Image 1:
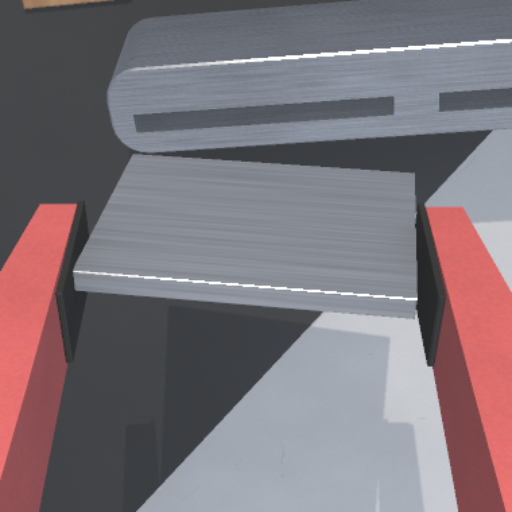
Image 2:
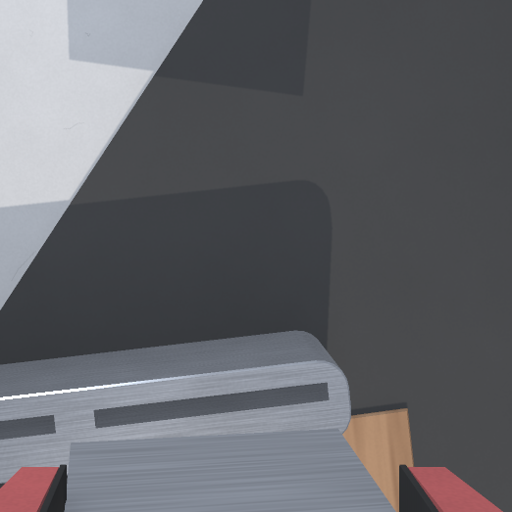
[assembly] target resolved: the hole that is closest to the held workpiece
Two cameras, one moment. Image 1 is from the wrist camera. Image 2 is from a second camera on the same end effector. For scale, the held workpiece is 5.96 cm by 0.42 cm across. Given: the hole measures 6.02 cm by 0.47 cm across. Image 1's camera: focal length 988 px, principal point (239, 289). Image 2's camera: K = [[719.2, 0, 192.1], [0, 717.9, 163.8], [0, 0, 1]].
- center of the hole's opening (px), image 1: (262, 114)
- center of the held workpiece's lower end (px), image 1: (271, 171)
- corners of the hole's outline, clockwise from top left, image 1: (133, 114), (393, 96), (394, 115), (136, 132)
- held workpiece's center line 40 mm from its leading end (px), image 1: (246, 272)
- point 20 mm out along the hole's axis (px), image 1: (259, 158)
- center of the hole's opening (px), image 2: (212, 405)
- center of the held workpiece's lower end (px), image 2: (207, 444)
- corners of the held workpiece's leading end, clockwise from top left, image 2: (70, 442), (337, 428), (337, 445), (70, 460)
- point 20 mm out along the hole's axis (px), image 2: (217, 437)
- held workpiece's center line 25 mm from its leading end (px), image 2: (226, 509)
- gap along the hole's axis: 0.0247 m
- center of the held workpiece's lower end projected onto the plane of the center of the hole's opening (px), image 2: (201, 403)
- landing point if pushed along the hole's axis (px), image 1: (274, 117)
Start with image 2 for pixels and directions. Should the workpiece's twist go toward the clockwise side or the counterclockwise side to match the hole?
counterclockwise
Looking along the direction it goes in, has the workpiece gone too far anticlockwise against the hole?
No
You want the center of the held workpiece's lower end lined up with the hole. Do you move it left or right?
right
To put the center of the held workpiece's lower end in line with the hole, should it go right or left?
right
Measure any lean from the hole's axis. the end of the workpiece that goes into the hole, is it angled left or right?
left
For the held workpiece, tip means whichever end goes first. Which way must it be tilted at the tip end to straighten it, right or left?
right
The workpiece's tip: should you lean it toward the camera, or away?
away
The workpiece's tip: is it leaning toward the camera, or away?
toward
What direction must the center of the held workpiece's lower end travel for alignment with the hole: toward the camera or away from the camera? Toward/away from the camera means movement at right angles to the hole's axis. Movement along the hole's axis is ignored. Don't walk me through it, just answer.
away
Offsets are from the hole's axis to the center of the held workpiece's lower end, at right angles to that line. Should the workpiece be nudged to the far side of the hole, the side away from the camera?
Yes
